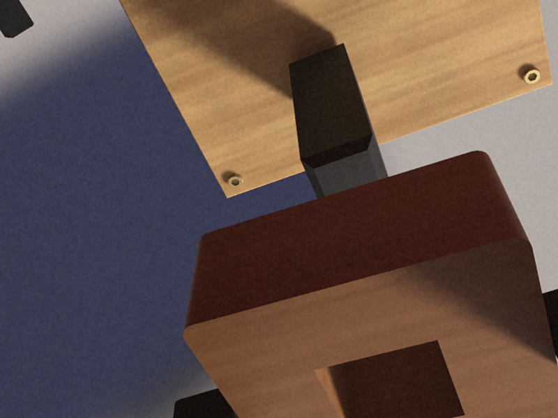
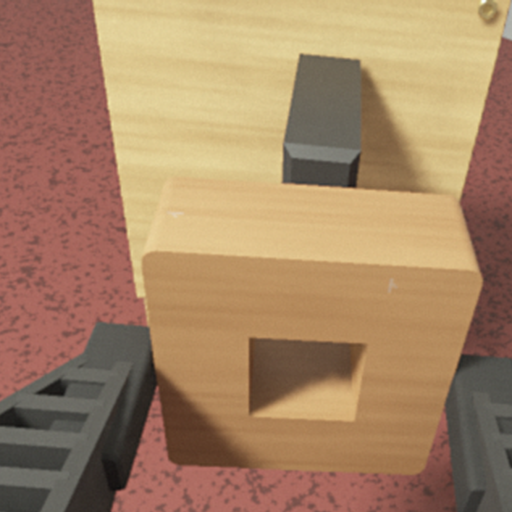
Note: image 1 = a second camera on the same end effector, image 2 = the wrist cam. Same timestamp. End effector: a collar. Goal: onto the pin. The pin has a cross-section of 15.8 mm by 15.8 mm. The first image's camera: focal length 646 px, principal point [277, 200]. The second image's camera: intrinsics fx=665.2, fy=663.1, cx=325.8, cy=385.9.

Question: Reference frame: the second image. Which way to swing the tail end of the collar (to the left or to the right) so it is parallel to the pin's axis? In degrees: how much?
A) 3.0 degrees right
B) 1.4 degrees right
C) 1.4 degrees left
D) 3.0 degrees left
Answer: D

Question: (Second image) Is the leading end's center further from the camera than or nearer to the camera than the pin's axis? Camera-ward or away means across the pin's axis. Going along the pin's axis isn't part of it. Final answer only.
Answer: further

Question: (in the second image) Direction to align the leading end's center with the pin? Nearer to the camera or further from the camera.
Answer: nearer
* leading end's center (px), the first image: [376, 296]
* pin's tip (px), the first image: [349, 181]
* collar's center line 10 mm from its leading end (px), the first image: [383, 343]
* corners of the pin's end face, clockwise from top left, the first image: [313, 169], [367, 149], [383, 193], [331, 211]
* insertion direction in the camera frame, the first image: [-0.03, -0.57, 0.82]
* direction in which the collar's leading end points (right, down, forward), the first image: [0.01, -0.59, 0.81]
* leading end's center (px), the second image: [305, 302]
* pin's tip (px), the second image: [318, 187]
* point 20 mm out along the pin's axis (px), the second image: [313, 240]
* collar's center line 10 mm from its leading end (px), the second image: [305, 342]
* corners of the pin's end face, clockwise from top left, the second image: [291, 157], [350, 163], [344, 214], [289, 209]
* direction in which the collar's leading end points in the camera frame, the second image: [-0.01, -0.72, 0.70]
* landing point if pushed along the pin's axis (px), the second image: [316, 194]
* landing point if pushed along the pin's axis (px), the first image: [348, 174]

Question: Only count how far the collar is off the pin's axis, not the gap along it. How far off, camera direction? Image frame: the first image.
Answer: 1.7 mm too close to the camera.

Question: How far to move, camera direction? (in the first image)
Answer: 1.7 mm away from the camera.
